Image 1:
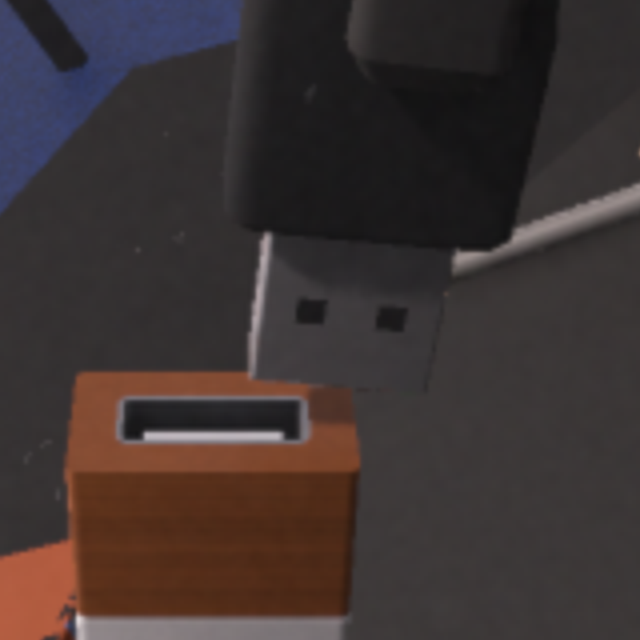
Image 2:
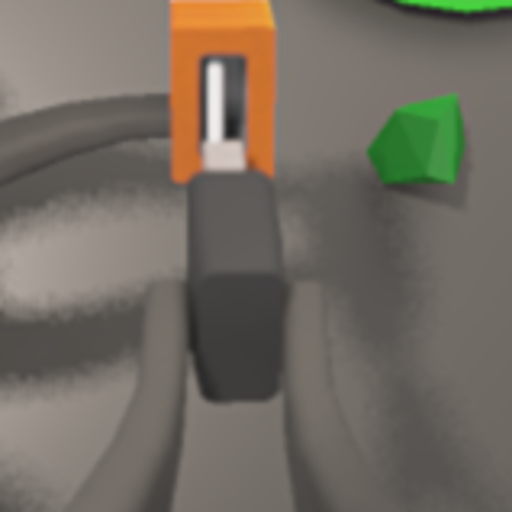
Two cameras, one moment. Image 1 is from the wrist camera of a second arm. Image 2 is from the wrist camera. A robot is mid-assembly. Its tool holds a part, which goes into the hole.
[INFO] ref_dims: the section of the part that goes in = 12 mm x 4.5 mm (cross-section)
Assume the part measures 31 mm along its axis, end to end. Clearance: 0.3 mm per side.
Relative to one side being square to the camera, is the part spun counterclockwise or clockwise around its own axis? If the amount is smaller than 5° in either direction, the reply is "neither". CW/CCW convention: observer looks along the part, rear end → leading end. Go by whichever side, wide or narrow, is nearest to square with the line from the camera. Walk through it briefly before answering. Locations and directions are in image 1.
Across its leading end, its midline runs from (249, 364) to (423, 379)
Square to the camera, that would run from (249, 357) to (423, 386)
So it's rolled about 8° counterclockwise
Answer: Counterclockwise

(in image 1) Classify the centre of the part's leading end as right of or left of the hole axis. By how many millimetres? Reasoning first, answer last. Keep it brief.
Leading end at (336, 372), hole at (212, 419)
Gap along the axis ≈ 4.1 mm
Pushed straight in, it lands at (333, 421)
Its miss has a component of 120.6 px right
Scale that way ≈ 14.3 px/mm
Offset = 120.6 / 14.3 = 8.4 mm
Answer: Right, 8.4 mm

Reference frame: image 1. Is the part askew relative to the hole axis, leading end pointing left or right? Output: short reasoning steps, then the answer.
Leading end at (336, 372)
10 mm back along its center line: (358, 239)
If it were straight, that would be at (343, 240)
The difference has a component of 15.3 px right
At about 15.52 px/mm, that's 15.3 / 15.52 = 1.0 mm
Its rear end leans asin(1.0 / 10) = 6° that way, so its leading end points left
Answer: Left

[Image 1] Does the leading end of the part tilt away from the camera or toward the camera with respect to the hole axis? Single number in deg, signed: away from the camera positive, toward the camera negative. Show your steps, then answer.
Leading end at (336, 372)
10 mm back along its center line: (358, 239)
If it were straight, that would be at (343, 240)
The difference has a component of 2.2 px away from the camera
At about 7.44 px/mm, that's 2.2 / 7.44 = 0.3 mm
Its rear end leans asin(0.3 / 10) = 2° that way, so its leading end points toward the camera
Answer: -2
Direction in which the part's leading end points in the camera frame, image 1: [-0.10, 0.79, 0.60]
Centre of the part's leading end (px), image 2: (221, 184)
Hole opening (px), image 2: (222, 106)
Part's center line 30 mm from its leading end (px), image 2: (239, 332)
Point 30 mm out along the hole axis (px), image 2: (233, 212)
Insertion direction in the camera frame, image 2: [-0.02, -0.42, 0.91]
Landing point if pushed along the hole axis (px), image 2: (220, 170)
